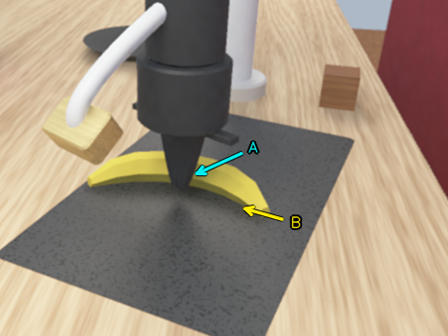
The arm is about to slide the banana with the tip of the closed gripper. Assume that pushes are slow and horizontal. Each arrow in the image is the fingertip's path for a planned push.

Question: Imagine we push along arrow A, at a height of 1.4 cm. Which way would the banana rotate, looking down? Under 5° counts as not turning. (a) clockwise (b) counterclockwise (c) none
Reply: a
